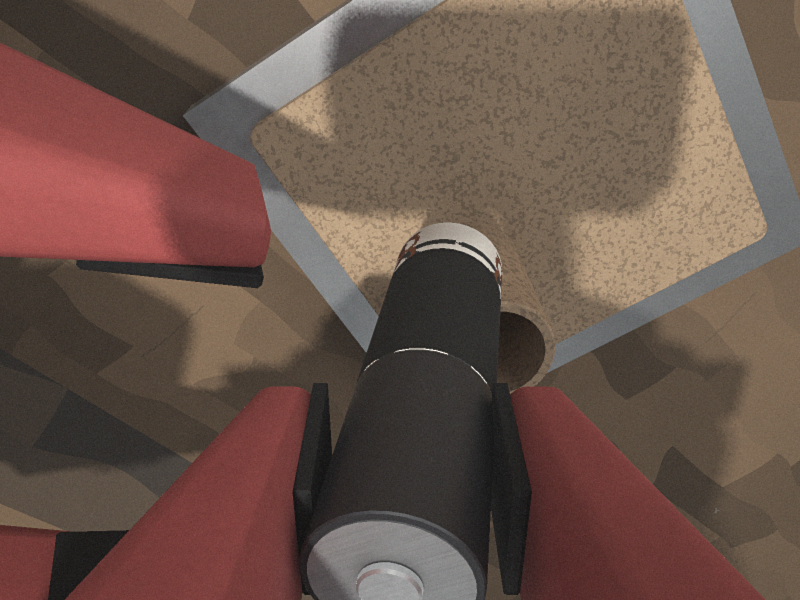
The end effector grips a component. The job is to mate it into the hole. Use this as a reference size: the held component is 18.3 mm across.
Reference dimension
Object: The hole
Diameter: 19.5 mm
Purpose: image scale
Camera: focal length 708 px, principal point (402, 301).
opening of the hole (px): (495, 354)
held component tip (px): (449, 269)
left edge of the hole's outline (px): (447, 366)
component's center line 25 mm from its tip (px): (434, 349)
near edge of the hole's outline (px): (485, 313)
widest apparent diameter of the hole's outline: 100 px
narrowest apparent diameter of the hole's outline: 81 px
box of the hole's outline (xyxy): [446, 311, 545, 394]
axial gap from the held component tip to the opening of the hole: 5 mm
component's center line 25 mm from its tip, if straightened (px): (467, 348)
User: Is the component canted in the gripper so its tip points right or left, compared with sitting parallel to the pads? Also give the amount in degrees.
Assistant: 8° right
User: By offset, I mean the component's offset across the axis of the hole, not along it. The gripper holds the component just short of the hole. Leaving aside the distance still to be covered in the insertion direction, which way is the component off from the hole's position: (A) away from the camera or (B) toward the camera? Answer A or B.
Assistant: B
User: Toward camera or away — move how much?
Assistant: 23 mm away from the camera.
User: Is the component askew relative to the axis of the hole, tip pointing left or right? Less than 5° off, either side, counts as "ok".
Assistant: right
